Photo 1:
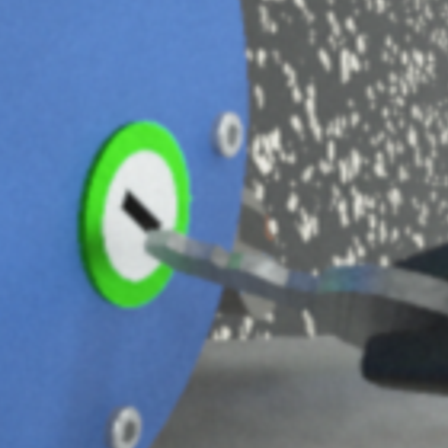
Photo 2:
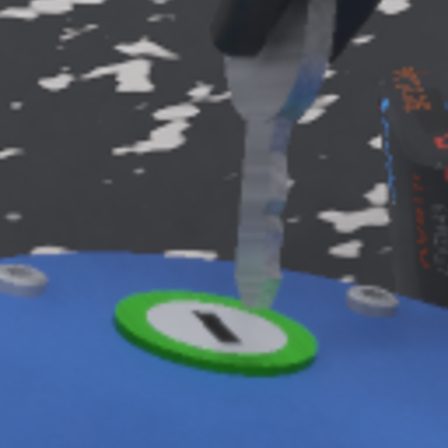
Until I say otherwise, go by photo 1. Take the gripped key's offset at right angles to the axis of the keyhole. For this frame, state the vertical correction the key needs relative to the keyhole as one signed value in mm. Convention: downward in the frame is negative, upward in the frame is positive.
+2.7 mm

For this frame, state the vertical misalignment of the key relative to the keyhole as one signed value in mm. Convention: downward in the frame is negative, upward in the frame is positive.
-2.7 mm

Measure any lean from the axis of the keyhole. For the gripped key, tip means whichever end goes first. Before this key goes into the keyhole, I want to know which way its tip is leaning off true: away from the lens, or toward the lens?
Toward the lens

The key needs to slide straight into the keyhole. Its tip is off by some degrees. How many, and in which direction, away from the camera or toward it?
18 degrees, toward the camera.

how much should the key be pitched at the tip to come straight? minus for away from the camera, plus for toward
-18°

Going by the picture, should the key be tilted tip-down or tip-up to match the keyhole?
tip-down

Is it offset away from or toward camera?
Toward

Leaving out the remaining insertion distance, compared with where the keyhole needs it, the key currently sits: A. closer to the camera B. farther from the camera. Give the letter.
A

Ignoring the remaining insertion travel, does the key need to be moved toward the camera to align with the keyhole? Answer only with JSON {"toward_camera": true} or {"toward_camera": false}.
{"toward_camera": false}
